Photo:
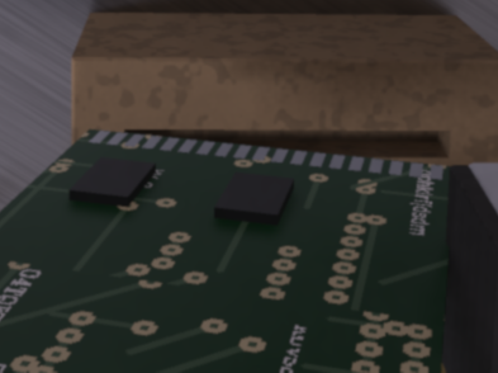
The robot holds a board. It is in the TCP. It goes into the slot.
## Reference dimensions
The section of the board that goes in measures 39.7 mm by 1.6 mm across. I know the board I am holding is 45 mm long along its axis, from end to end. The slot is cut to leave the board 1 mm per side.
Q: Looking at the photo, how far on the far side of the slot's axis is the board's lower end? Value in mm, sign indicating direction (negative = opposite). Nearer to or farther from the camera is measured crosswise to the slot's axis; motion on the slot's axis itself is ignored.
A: -7.4
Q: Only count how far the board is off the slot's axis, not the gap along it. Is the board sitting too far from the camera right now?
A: No
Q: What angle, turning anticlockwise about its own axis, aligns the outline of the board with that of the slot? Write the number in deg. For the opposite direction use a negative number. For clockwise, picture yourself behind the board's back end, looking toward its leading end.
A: 0
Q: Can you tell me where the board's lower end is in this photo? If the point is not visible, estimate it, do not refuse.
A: (263, 153)
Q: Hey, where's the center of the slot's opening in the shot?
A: (287, 143)
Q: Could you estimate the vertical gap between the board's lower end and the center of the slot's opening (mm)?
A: 20.7 mm
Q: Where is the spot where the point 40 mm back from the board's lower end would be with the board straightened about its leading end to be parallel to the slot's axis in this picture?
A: (308, 365)
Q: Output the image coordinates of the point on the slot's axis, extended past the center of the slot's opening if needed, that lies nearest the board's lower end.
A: (306, 211)
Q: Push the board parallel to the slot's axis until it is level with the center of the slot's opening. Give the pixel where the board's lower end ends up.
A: (251, 94)
